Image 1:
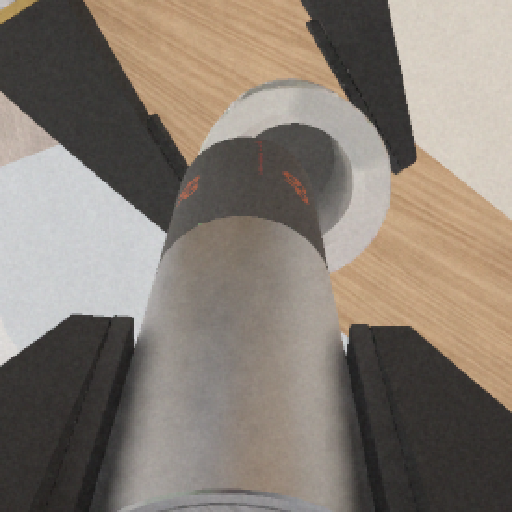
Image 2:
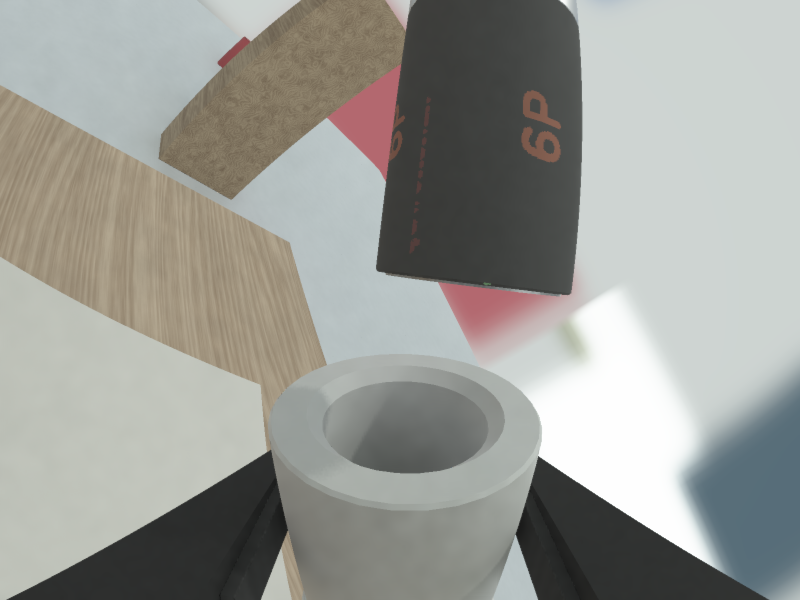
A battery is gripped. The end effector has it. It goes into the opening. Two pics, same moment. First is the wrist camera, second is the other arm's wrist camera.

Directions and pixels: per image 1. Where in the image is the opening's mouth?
[293, 185]
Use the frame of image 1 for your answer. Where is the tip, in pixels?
[246, 199]
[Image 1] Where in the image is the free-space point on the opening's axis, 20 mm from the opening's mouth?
[296, 205]
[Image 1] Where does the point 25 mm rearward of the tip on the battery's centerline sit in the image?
[242, 286]
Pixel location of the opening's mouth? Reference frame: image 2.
[406, 408]
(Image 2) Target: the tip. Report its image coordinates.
[473, 284]
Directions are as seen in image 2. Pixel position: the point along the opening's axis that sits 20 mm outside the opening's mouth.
[411, 231]
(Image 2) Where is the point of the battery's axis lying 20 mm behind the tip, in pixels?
[490, 87]
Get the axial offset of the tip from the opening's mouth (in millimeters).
15.7 mm
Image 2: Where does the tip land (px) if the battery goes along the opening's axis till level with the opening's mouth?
[459, 425]
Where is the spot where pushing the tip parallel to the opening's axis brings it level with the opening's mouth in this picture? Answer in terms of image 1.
[250, 184]
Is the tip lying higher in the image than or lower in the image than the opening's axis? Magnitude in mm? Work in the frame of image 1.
Higher, 0.1 mm
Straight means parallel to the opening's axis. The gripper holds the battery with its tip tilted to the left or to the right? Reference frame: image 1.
The tip is tilted to the left.
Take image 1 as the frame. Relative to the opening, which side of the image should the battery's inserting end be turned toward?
Right
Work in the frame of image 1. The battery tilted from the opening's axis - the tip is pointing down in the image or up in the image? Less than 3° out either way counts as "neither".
Up
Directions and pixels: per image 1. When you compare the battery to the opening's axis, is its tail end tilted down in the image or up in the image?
Down
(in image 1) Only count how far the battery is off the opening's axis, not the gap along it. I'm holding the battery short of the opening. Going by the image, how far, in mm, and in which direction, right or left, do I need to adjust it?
6.8 mm, right
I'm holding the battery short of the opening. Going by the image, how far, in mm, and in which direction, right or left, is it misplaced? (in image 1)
6.8 mm, left
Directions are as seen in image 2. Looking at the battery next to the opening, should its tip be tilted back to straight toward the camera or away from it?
Its tip should be tilted back away from the camera.
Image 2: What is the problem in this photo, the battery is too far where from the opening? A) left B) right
B
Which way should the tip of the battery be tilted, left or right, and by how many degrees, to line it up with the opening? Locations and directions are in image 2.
Right, 3.8 degrees
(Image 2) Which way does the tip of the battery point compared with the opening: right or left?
Left
